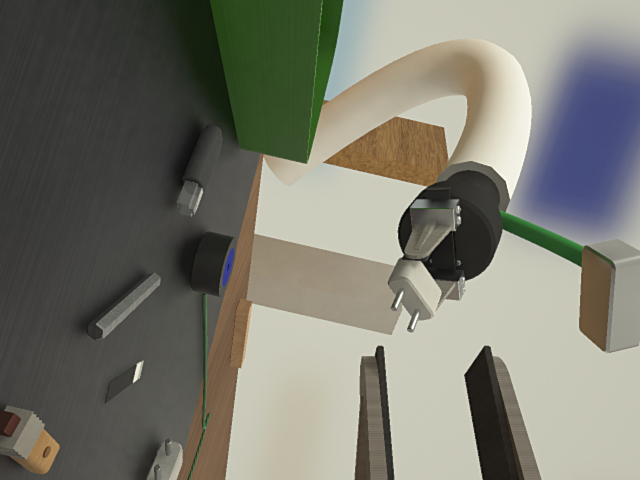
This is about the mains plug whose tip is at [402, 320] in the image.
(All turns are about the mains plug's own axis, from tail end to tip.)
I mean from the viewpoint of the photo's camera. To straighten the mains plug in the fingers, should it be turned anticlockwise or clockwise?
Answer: Clockwise
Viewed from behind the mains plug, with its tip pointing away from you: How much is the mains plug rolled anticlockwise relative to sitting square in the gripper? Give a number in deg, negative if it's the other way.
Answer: -22
